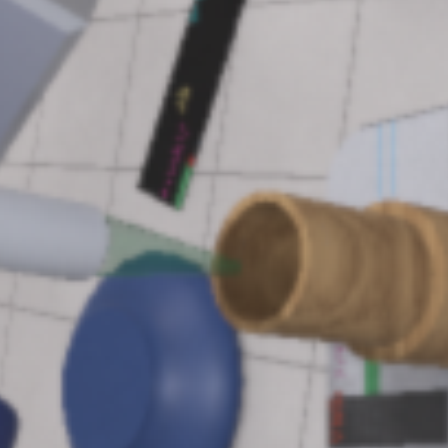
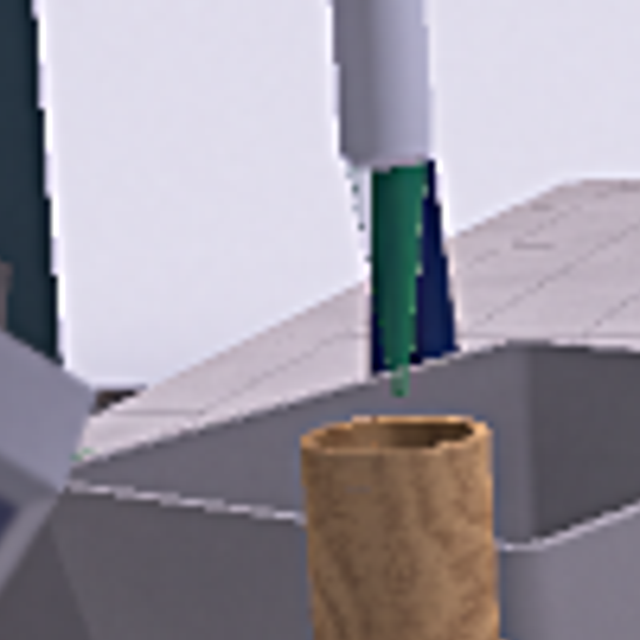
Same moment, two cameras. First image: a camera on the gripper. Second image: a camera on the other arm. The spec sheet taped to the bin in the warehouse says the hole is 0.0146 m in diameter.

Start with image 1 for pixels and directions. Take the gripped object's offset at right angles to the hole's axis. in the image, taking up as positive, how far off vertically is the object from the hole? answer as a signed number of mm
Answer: -1 mm
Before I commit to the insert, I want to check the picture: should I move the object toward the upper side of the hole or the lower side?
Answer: Move it toward the upper side in the picture.
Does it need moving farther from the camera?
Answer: Yes.
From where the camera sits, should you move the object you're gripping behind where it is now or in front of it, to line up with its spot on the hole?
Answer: Behind
